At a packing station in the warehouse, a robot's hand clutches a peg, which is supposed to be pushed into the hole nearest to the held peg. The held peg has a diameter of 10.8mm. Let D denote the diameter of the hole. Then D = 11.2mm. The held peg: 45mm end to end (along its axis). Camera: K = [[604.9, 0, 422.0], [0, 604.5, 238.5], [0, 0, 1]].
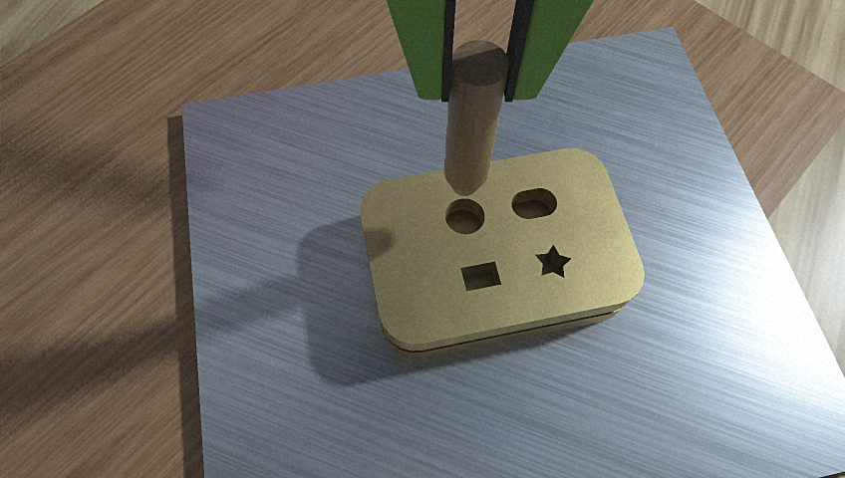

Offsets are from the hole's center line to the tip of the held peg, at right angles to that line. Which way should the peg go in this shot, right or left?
It should go right.
